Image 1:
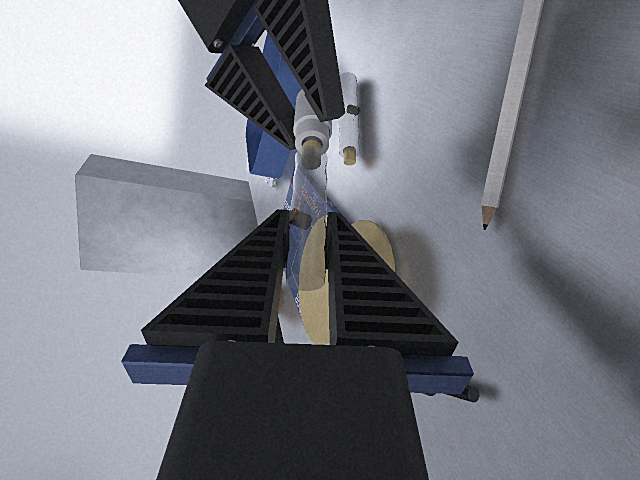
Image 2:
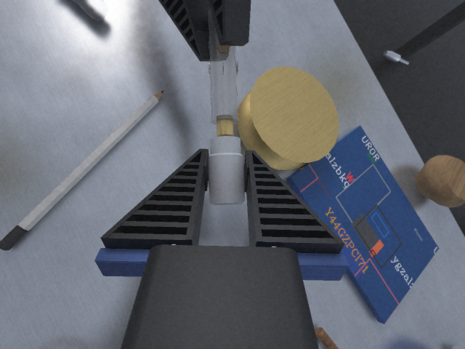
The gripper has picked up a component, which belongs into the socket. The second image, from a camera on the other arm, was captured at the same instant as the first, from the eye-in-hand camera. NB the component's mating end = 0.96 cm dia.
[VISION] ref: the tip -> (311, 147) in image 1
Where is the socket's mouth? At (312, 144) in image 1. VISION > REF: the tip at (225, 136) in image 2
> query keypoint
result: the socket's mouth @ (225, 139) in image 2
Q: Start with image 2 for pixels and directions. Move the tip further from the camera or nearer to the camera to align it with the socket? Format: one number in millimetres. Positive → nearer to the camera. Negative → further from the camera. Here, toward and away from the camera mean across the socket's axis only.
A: 0
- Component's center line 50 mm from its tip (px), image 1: (308, 226)
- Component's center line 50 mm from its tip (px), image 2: (222, 52)
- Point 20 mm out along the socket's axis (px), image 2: (224, 105)
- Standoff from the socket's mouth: 2 mm
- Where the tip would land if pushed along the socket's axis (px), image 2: (225, 139)
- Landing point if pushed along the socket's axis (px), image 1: (312, 144)
